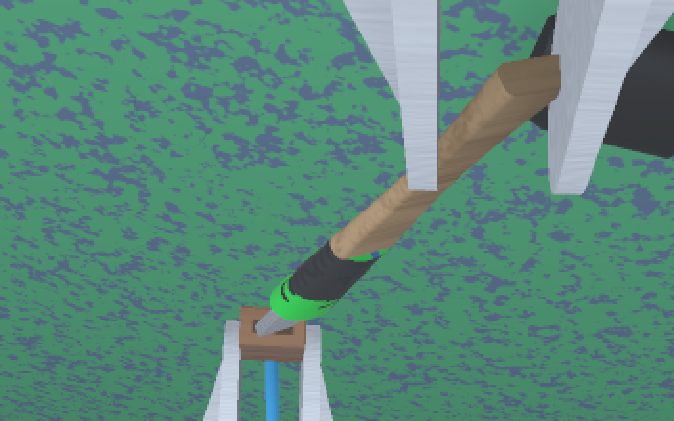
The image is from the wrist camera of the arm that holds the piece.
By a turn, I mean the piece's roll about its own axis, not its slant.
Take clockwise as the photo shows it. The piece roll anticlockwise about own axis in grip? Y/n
yes
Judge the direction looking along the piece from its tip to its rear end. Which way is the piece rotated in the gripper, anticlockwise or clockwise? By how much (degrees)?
27.9° clockwise
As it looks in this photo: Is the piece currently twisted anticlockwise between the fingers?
yes
